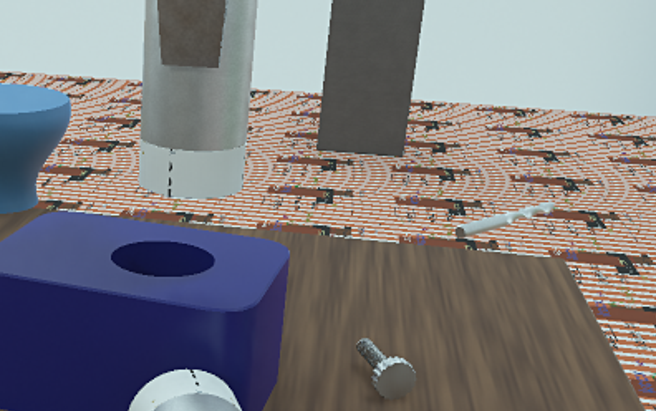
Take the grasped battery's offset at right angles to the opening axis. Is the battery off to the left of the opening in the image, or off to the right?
It's off to the right.

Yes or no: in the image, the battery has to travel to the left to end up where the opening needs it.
Yes
